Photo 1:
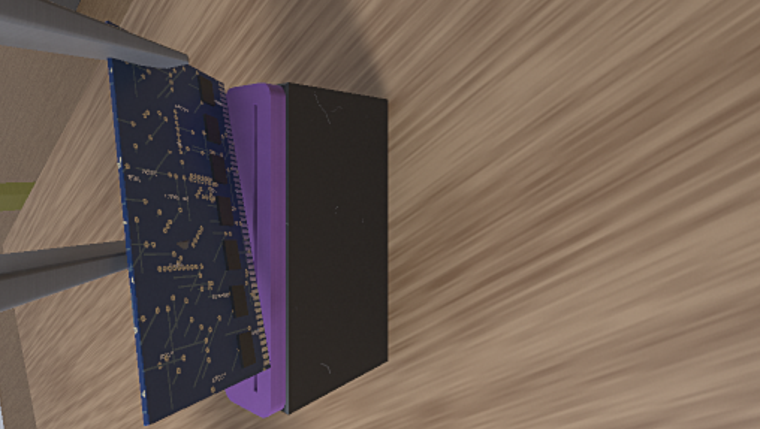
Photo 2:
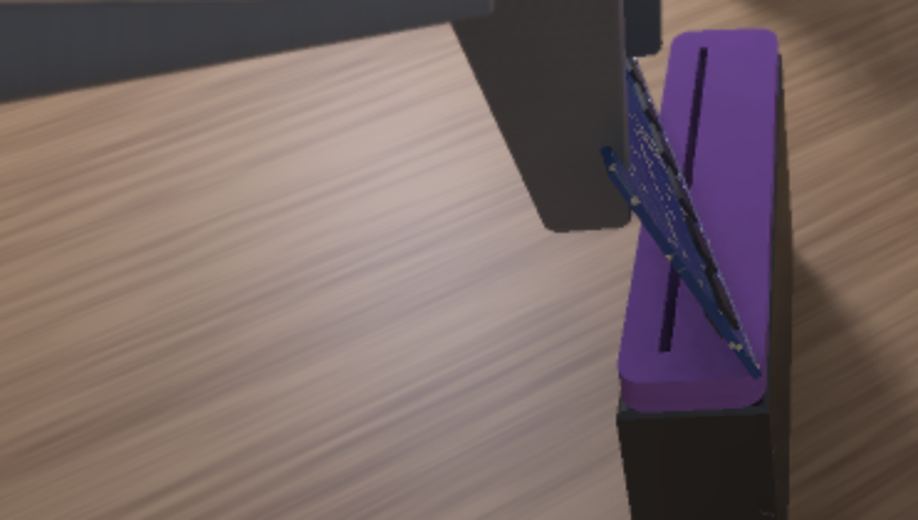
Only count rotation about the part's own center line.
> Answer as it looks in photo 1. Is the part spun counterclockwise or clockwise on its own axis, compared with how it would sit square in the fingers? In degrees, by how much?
16 degrees counterclockwise
